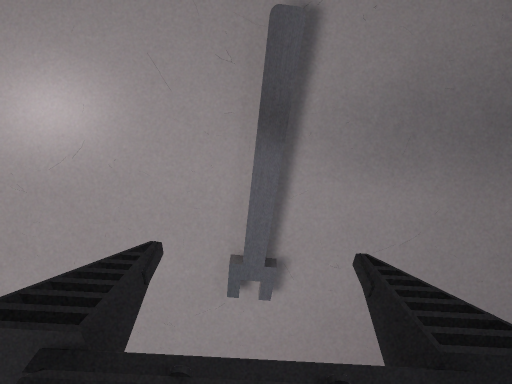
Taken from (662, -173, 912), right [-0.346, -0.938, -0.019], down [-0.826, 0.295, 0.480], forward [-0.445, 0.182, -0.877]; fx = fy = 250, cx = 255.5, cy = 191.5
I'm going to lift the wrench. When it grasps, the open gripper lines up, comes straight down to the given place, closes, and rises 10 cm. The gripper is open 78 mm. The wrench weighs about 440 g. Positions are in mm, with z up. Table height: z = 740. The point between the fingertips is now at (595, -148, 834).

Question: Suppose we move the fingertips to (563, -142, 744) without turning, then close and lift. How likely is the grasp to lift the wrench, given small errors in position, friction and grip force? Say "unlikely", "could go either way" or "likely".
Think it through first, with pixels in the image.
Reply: Open fingertips: (216, 202) and (315, 208)
Their height above the table: 4 mm
Way in: clear.
The fingers overlap it by 7 mm from their tips.
Width at the pads: 18 mm
Once gripped, the pads press on it head-on.
Weight: about 440 g
Center of mass: (261, 204), 1 mm horizontally from the middle of where it's gripped
The pads can hold that.
Answer: likely

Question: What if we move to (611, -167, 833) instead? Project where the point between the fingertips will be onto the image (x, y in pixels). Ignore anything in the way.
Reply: (290, 208)

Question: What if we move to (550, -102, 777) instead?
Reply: (220, 258)

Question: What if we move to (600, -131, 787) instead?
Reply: (228, 197)

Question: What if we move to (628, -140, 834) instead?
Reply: (204, 194)

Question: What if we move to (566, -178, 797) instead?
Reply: (325, 230)

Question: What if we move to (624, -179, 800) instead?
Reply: (300, 138)
